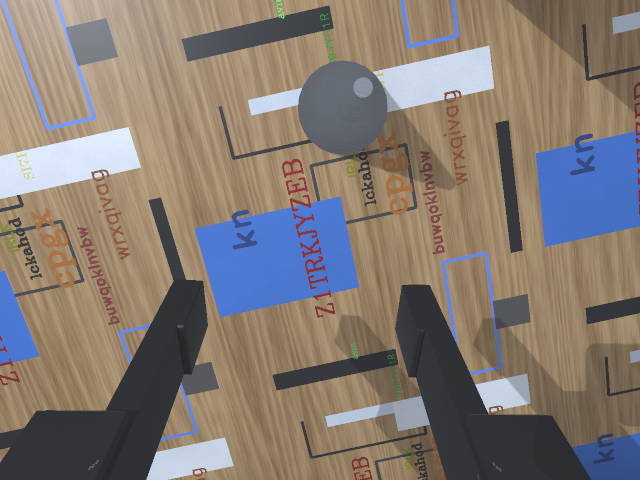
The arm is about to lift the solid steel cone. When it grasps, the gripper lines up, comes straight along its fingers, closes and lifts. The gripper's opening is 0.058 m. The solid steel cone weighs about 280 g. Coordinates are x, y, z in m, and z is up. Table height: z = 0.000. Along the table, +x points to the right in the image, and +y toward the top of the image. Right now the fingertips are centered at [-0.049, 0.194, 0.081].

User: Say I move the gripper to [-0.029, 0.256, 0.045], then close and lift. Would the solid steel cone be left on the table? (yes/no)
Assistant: no
